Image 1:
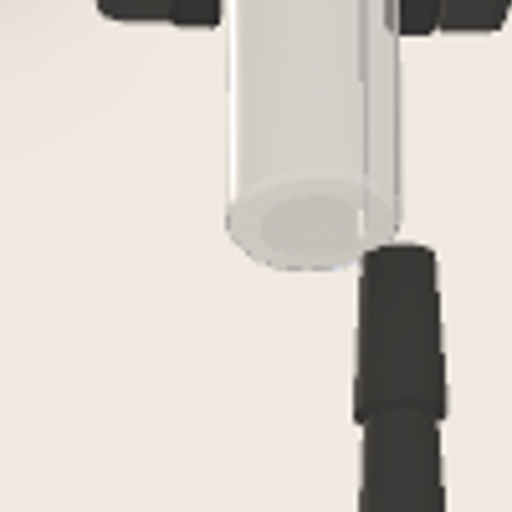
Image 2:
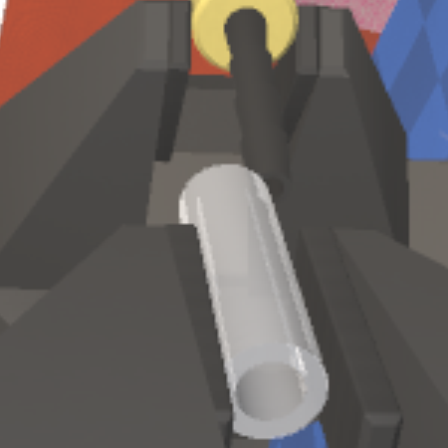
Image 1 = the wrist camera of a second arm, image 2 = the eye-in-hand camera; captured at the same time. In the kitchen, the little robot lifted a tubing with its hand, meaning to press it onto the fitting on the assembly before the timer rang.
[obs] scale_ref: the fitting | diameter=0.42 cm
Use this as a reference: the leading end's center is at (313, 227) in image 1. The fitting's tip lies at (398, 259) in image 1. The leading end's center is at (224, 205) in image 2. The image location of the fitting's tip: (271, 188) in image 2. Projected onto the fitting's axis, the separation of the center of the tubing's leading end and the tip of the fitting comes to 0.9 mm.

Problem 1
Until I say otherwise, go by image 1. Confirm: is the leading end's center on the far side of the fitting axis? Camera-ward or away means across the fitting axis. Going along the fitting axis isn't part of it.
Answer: No
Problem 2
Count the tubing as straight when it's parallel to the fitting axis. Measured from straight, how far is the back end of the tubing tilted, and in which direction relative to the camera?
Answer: 9°, away from the camera
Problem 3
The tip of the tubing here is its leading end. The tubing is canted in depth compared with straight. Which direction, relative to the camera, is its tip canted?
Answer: Toward the camera
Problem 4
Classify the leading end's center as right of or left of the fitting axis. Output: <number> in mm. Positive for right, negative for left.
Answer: -3.7
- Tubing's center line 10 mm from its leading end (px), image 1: (312, 14)
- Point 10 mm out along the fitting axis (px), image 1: (394, 29)
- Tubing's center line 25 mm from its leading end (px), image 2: (264, 369)
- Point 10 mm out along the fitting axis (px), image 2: (283, 261)
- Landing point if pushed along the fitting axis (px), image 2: (223, 199)
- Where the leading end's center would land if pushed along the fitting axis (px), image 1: (313, 247)
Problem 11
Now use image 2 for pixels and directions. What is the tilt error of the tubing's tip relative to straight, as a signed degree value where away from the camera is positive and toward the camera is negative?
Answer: +8°
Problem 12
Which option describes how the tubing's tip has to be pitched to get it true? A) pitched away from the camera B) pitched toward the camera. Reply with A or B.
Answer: B
